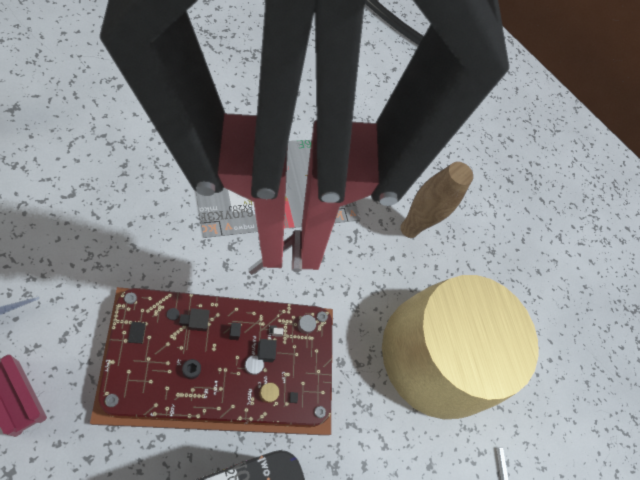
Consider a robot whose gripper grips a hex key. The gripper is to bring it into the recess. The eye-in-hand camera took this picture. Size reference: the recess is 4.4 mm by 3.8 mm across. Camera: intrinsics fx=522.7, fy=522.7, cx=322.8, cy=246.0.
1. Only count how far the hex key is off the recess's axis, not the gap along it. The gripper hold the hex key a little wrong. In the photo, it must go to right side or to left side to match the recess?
Left side
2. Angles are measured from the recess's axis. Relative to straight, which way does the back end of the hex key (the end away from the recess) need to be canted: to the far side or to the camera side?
Camera side
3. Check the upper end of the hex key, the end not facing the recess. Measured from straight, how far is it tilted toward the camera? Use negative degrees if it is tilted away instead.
-5°
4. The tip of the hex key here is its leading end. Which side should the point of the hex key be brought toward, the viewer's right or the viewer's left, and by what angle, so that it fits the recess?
The viewer's right, 18°
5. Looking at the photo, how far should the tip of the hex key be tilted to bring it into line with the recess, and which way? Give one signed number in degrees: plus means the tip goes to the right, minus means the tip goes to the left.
18°
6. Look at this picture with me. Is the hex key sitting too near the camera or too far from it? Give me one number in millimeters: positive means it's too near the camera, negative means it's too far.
-37.8 mm
